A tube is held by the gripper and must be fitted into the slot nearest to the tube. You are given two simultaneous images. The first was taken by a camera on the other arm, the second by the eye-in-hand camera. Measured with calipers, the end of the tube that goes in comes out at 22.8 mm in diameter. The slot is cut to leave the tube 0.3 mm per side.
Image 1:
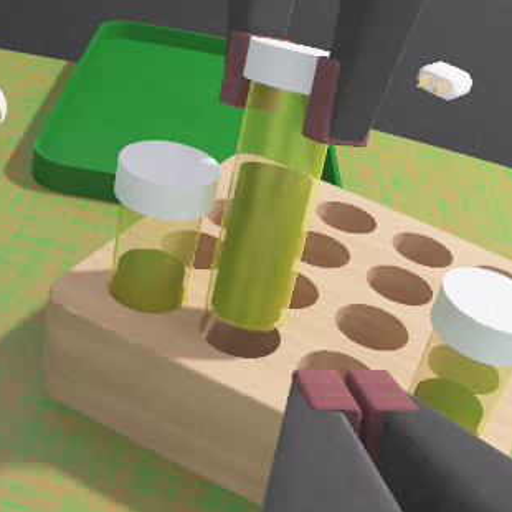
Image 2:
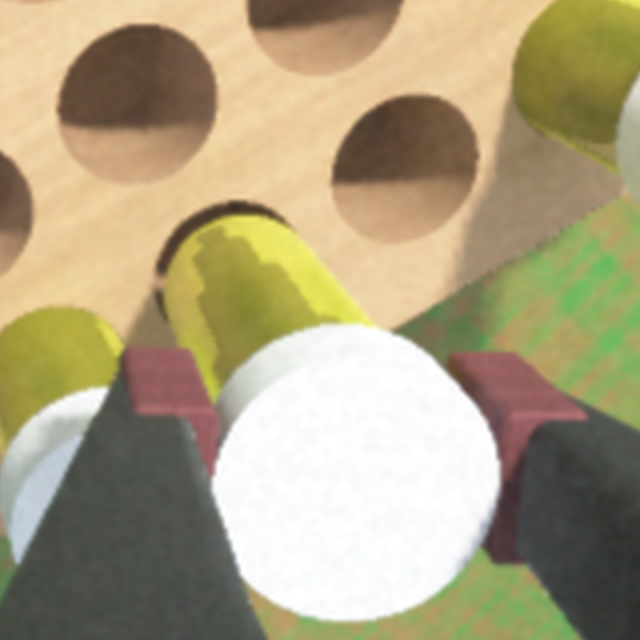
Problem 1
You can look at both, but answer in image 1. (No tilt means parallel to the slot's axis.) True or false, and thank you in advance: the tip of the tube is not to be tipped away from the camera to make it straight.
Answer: False

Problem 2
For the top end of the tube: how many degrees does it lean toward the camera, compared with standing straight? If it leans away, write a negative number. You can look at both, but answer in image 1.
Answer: -13°
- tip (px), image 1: (244, 315)
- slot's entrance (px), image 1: (240, 332)
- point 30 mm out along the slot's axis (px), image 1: (263, 241)
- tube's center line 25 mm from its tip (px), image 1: (263, 230)
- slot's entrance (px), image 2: (228, 274)
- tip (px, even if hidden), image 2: (241, 290)
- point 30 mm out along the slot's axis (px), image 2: (298, 359)
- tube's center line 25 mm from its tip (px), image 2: (269, 340)
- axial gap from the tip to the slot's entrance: 6.0 mm
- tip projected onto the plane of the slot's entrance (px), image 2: (228, 275)
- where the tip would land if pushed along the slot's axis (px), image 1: (239, 332)
